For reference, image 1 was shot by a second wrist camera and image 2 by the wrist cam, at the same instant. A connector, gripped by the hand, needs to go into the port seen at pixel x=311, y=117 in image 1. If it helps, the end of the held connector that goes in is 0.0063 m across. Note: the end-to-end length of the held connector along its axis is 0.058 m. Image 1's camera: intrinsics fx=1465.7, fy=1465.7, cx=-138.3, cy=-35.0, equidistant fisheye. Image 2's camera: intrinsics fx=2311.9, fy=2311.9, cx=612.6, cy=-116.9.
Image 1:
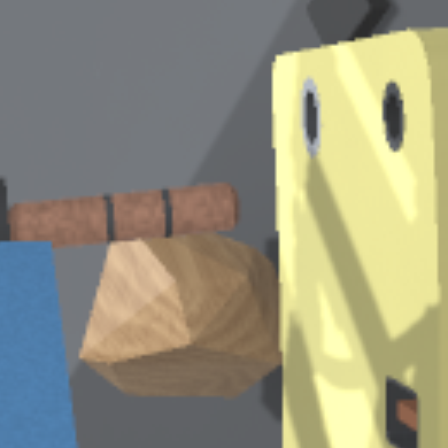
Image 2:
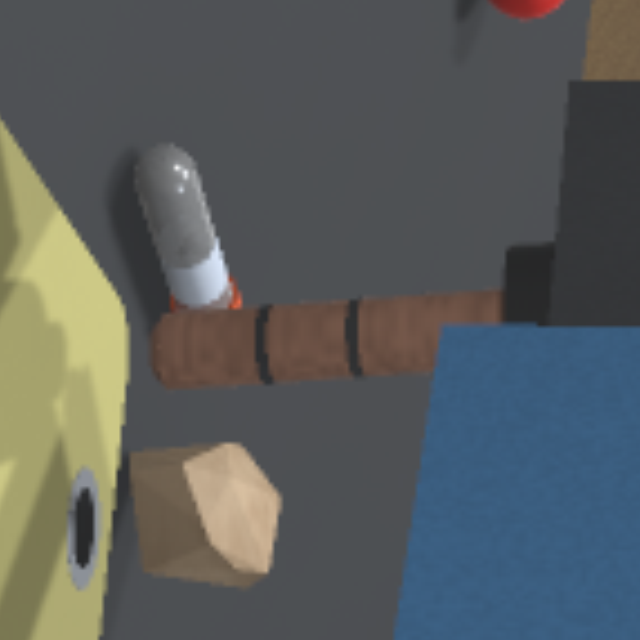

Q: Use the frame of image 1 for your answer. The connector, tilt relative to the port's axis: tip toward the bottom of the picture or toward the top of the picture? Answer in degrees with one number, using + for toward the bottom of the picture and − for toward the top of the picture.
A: -2

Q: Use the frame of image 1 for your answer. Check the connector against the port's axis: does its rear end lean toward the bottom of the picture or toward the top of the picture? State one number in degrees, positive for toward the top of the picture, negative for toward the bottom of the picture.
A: -2

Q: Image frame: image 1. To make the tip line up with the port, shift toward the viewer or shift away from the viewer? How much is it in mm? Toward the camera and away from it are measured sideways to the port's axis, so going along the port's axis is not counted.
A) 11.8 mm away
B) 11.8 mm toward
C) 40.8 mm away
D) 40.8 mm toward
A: B

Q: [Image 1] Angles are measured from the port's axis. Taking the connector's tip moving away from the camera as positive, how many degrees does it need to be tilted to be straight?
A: 2°

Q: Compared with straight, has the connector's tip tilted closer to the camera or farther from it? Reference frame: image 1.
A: Closer to the camera.
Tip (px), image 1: (236, 205)
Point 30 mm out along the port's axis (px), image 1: (72, 131)
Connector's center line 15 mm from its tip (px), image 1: (123, 217)
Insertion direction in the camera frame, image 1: [1.00, -0.05, -0.06]
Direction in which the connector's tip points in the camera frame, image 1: [0.99, -0.09, -0.08]
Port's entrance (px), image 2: (83, 528)
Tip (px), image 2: (157, 352)
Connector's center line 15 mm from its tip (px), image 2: (335, 339)
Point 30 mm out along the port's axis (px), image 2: (435, 519)
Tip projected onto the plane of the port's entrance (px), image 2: (64, 355)
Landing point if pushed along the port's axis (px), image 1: (294, 201)

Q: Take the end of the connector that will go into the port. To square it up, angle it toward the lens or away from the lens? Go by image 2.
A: Toward the lens
